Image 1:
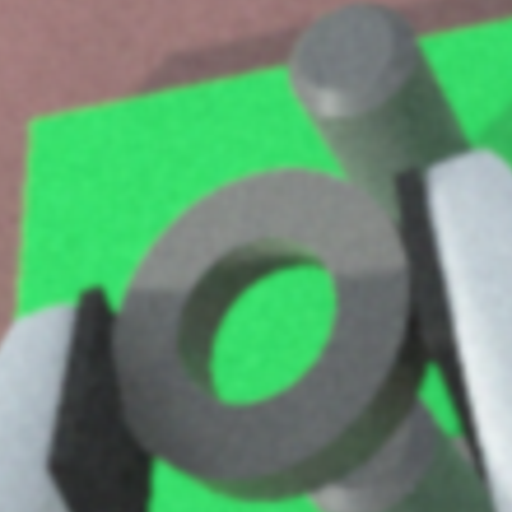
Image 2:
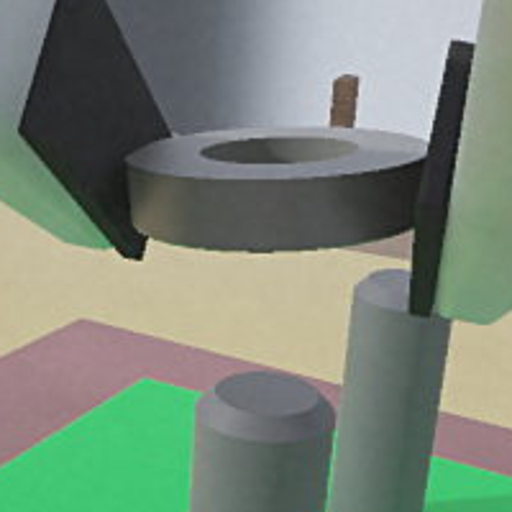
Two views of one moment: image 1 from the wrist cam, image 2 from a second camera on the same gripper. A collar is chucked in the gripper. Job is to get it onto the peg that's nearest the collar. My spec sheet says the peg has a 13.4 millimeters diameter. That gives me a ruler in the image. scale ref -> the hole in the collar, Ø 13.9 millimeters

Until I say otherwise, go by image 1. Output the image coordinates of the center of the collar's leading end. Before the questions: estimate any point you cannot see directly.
(288, 346)
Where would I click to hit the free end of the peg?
(356, 436)
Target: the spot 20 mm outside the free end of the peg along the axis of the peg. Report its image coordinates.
(278, 338)
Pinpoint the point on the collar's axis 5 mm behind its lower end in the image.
(258, 322)
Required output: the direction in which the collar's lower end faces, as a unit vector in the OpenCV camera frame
[0.46, 0.42, 0.78]
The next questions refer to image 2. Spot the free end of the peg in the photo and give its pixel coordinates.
(267, 392)
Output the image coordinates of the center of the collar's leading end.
(283, 214)
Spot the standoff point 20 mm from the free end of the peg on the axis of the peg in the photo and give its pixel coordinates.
(285, 183)
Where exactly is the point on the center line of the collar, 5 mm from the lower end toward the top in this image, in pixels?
(280, 158)
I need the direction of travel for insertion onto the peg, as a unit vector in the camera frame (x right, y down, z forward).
[-0.12, 0.92, 0.38]
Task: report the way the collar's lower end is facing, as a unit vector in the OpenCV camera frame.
[0.02, 0.93, 0.36]
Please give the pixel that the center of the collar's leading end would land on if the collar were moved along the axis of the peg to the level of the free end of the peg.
(268, 389)
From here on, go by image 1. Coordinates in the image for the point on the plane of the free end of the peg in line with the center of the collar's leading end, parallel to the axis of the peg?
(353, 429)
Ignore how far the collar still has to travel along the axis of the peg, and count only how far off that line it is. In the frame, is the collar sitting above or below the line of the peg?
Above
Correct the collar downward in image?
Yes
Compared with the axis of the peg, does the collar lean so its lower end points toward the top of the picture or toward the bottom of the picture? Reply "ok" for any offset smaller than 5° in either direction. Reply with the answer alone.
ok
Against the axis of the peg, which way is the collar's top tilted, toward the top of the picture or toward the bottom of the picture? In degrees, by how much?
1.3° down
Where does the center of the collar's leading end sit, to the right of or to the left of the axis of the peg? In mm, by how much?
0.2 mm left
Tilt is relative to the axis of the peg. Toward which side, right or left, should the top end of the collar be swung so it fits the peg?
right
